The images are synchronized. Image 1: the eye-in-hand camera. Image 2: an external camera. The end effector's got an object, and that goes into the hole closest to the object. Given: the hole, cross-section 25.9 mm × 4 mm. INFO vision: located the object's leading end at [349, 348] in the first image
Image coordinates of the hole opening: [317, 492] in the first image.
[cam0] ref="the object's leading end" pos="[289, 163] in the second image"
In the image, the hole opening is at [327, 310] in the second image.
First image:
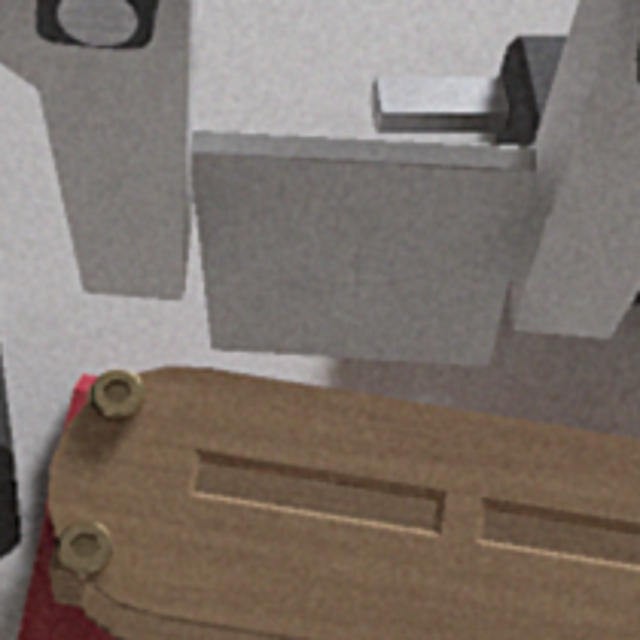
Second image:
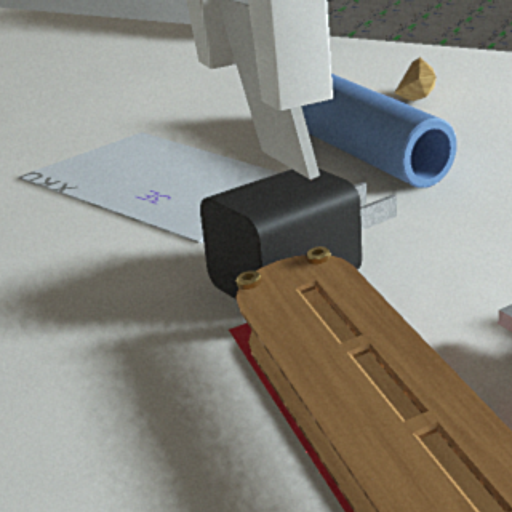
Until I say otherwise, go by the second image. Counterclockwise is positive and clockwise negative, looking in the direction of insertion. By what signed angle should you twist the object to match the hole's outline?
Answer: -4.8°
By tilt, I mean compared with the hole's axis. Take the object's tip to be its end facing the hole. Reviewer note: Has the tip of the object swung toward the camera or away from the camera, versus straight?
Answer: The tip has swung 3.5° toward the camera.
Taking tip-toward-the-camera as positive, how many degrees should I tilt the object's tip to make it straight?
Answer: -3.5 degrees
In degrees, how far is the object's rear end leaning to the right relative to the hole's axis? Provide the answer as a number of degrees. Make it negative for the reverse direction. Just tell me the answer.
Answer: -3.2
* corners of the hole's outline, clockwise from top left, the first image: [200, 455], [439, 495], [434, 529], [194, 489]
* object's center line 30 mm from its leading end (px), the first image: [361, 165]
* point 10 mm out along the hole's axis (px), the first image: [326, 455]
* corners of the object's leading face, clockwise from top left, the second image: [262, 152], [271, 148], [319, 176], [310, 180]
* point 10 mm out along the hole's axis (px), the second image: [318, 272]
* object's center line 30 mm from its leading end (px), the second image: [246, 11]
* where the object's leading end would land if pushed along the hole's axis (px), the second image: [322, 311]
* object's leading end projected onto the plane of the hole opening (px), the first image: [314, 500]
